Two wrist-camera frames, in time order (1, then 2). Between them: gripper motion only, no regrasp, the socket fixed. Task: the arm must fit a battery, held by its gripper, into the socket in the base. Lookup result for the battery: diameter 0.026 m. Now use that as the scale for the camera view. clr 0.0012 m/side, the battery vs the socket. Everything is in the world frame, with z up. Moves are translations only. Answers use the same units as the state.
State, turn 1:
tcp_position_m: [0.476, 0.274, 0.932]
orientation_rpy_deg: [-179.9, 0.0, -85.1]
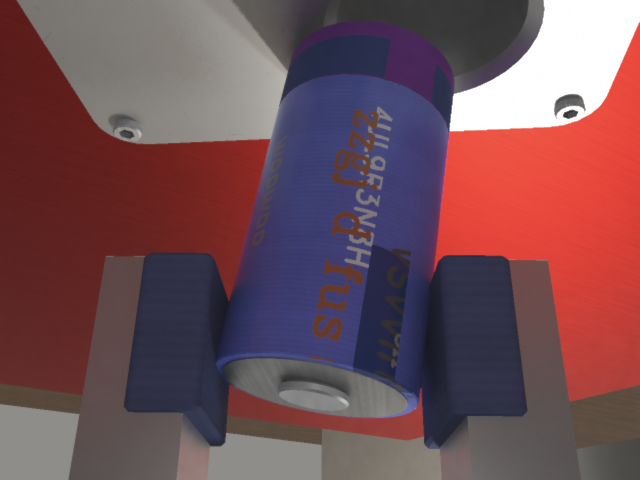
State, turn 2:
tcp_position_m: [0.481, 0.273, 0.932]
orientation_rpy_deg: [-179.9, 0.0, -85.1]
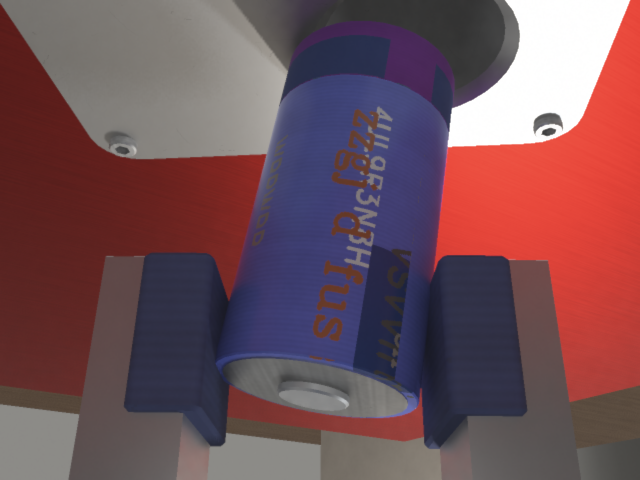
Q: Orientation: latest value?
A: [-179.9, 0.0, -85.1]
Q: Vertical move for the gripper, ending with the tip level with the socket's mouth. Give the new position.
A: [0.481, 0.273, 0.929]
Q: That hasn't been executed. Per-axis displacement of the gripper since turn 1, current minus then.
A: [0.005, -0.001, 0.000]
